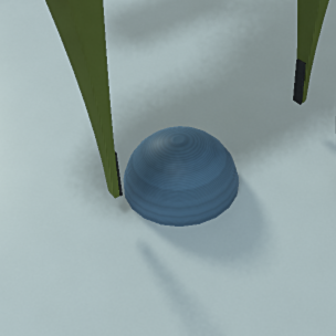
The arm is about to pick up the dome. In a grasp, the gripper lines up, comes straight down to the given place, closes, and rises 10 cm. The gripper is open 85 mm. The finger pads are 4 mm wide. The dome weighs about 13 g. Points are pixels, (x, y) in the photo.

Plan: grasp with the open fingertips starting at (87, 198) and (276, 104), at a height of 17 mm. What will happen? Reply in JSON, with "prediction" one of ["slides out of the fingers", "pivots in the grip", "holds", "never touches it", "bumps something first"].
{"prediction": "slides out of the fingers"}
